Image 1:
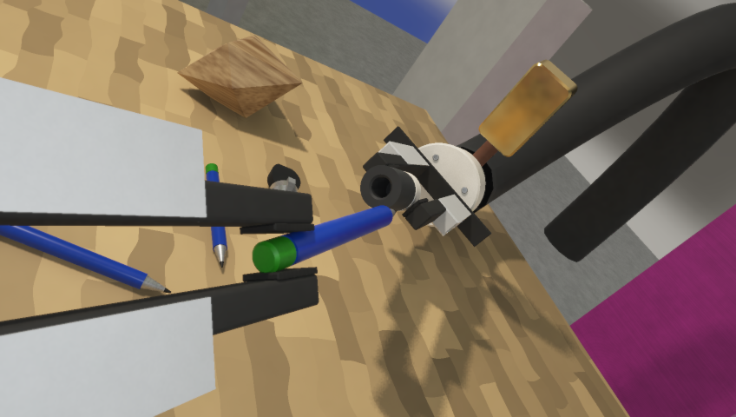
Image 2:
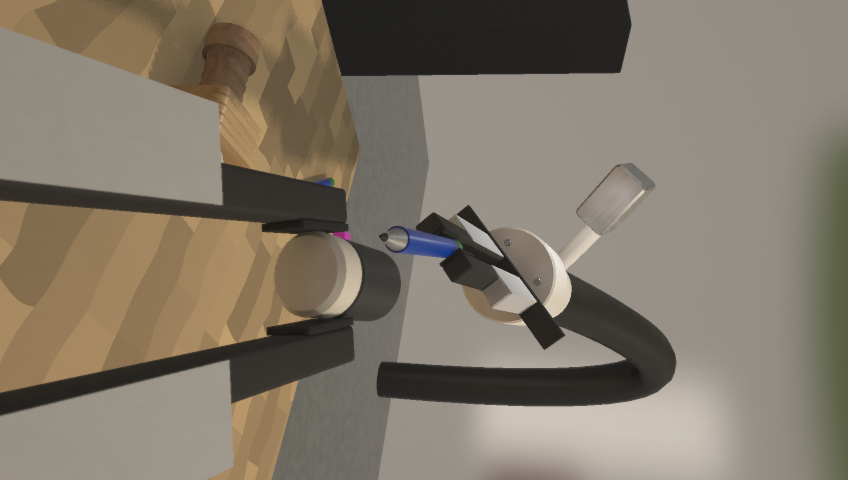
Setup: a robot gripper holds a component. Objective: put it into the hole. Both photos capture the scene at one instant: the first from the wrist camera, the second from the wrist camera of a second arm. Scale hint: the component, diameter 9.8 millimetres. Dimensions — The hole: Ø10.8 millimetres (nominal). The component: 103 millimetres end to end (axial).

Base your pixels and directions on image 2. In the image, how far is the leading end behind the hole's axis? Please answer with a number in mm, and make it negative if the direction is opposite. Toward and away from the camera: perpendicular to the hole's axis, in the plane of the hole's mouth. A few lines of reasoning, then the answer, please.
Image 2: leading end at (380, 236), hole at (368, 284)
Image 1: leading end at (395, 211), hole at (380, 187)
Let g be the gap along the axis, d the offset away from image 2's camera, and s the offset downward in image 2
s ≈ -16.0 mm
In image 2 it looks 0.7 mm out along the axis: 0.5 g - 0.86 d - 0.08 s = 0.7
In image 1 it looks -9.6 mm out along the axis: 0.4 g + 0.32 d + 0.86 s = -9.6
Solving: g = 6.7 mm, d = 4.6 mm
Answer: 4.6

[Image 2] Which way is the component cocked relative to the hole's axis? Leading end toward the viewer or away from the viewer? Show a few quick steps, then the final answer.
Leading end at (380, 236)
50 mm back along its center line: (424, 244)
If it were straight, that would be at (436, 257)
The difference has a component of 15.4 px away from the viewer
At about 2.19 px/mm, that's 15.4 / 2.19 = 7.0 mm
Its rear end leans asin(7.0 / 50) = 8° that way, so its leading end points toward the viewer
Answer: Toward

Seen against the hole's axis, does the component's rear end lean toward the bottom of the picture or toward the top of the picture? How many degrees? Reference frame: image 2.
Up, 5 degrees
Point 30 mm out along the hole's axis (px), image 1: (354, 181)
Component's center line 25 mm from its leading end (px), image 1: (374, 218)
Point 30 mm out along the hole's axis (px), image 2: (408, 292)
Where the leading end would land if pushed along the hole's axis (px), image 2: (370, 232)
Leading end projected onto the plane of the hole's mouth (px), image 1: (400, 211)

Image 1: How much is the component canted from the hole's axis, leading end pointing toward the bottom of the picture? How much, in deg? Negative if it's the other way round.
-9

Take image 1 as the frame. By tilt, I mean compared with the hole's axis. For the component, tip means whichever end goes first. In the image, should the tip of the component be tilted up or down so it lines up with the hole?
down

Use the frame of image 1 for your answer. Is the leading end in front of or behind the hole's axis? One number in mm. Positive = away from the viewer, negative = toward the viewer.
-12.8
